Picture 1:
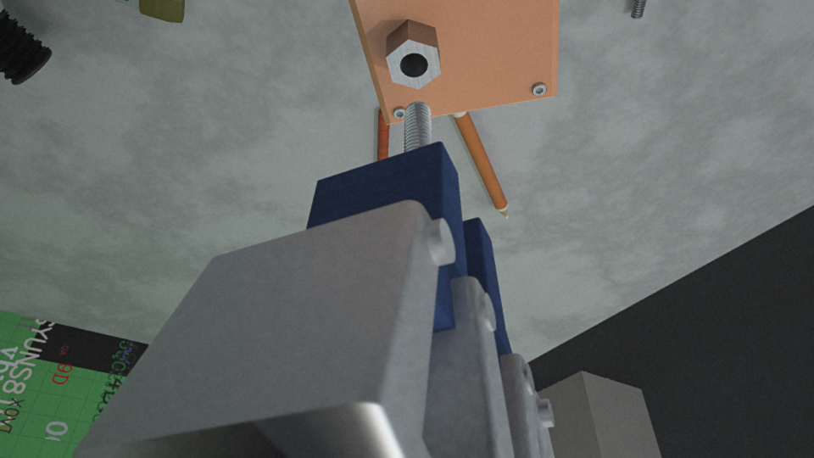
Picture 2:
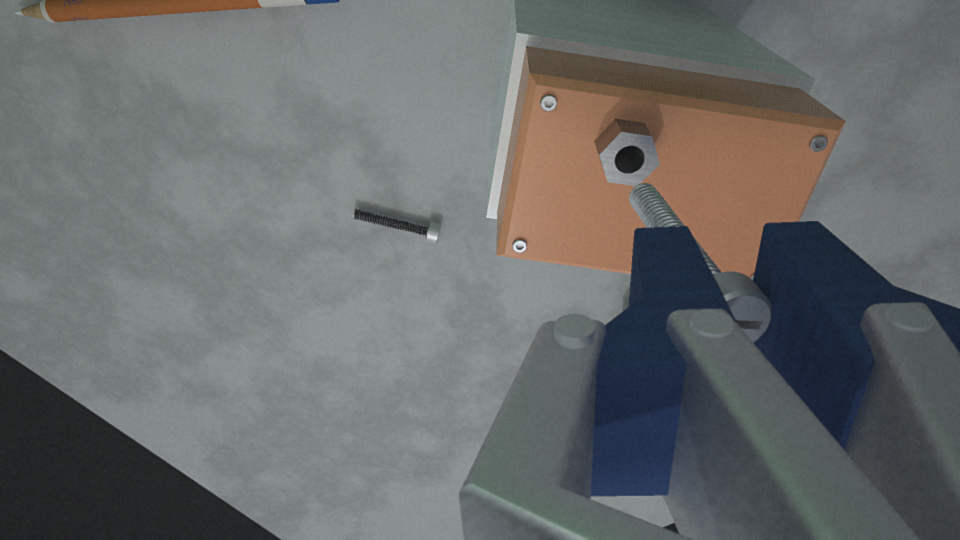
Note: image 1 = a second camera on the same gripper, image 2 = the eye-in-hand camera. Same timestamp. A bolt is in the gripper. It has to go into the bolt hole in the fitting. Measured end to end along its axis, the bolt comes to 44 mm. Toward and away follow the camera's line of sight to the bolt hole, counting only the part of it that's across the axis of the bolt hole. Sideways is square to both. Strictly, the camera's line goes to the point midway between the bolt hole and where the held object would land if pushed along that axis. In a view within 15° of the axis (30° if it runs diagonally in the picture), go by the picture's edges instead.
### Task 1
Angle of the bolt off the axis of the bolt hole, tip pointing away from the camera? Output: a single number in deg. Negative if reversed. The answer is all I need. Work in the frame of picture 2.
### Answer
-4

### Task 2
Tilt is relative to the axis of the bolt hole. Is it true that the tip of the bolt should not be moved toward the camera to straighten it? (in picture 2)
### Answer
Yes
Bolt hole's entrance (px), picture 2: (629, 159)
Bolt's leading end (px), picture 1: (418, 112)
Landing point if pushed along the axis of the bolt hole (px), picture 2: (627, 162)
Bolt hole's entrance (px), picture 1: (414, 65)
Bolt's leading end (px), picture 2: (642, 195)
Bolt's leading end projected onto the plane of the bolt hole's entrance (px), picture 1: (416, 65)
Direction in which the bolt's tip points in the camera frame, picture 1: [0.03, -0.69, 0.73]
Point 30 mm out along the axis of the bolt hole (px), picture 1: (416, 149)
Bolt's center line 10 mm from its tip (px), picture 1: (417, 137)
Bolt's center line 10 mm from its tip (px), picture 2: (658, 217)

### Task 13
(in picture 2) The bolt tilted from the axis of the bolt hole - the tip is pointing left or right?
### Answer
Left
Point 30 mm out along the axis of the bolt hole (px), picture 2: (656, 220)
